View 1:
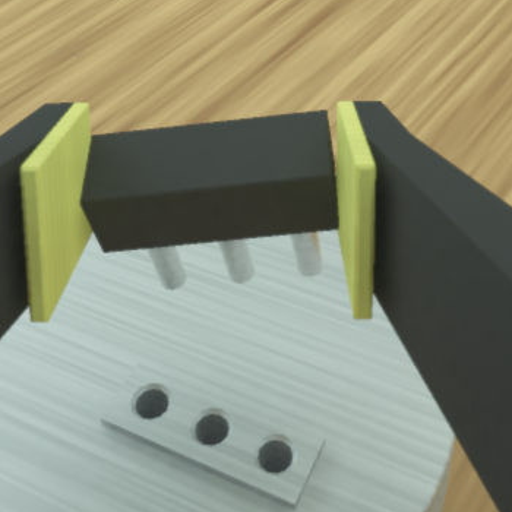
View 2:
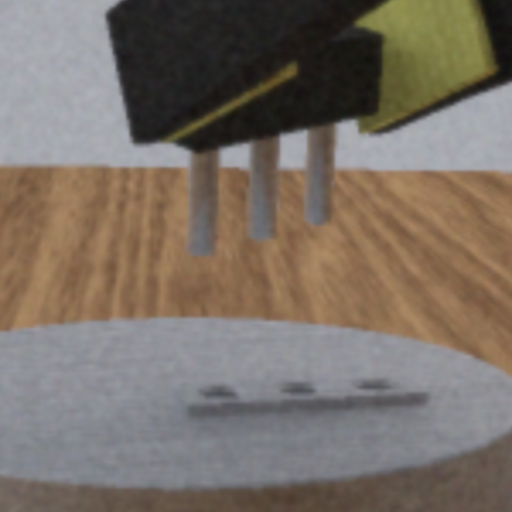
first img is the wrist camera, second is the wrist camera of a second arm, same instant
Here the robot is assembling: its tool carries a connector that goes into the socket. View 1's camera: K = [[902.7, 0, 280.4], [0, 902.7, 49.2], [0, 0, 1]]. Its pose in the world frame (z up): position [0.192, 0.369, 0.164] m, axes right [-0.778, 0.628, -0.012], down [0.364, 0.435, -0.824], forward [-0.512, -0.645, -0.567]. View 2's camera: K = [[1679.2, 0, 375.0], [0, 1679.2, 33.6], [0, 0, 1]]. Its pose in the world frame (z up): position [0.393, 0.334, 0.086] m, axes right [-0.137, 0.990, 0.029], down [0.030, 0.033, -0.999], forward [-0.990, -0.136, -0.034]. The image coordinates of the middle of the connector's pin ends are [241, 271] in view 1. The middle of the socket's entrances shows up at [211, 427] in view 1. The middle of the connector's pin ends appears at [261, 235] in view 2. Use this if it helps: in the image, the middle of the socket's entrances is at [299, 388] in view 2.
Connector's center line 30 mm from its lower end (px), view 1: [208, 163]
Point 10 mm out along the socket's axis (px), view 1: [208, 391]
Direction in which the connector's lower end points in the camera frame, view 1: [0.13, 0.71, 0.69]
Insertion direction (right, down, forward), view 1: [0.01, 0.82, 0.57]
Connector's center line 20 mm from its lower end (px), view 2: [265, 114]
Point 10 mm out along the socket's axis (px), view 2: [301, 322]
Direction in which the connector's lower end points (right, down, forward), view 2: [-0.05, 0.97, 0.24]
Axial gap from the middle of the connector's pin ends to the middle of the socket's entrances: 20.6 mm
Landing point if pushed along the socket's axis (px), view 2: [258, 363]
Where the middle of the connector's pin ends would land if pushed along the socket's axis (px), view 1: [245, 347]
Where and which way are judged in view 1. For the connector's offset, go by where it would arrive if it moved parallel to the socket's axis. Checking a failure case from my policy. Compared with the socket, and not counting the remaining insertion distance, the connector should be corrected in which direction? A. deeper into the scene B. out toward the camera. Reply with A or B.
B
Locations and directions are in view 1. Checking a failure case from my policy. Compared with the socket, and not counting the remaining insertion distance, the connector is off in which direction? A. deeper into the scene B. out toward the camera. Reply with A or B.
A
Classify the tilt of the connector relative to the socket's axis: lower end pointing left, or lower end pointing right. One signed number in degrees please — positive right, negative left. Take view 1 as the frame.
8
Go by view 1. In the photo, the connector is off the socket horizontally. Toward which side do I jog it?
The left side
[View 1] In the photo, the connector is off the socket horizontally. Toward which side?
The right side
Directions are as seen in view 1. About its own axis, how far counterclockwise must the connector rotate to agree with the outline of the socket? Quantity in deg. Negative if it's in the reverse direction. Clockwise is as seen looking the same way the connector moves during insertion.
-25
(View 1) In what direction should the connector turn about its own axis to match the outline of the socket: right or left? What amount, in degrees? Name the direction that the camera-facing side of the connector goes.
Left, 25°
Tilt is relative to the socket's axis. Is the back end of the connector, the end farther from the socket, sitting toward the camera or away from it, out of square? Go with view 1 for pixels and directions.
Toward the camera
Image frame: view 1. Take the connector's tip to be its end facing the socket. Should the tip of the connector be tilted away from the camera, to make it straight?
No
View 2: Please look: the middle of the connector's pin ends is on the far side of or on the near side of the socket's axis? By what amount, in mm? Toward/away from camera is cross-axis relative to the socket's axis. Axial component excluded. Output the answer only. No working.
Far side, 15.8 mm
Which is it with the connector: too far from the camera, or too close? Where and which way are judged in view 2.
Too far from the camera, 15.8 mm.
